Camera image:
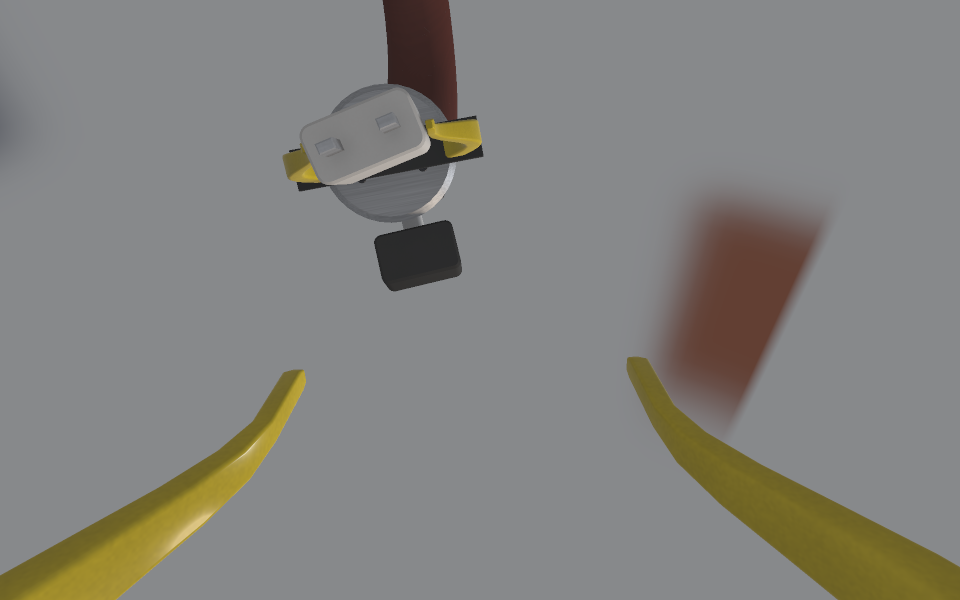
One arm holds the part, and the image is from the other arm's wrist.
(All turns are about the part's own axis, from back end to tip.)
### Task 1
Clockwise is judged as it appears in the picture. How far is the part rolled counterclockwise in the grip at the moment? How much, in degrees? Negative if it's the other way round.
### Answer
11

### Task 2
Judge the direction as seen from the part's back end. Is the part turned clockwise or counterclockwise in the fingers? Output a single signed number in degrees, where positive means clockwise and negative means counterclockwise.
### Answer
11

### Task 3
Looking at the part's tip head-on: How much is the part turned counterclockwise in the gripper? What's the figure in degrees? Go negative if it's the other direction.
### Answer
11
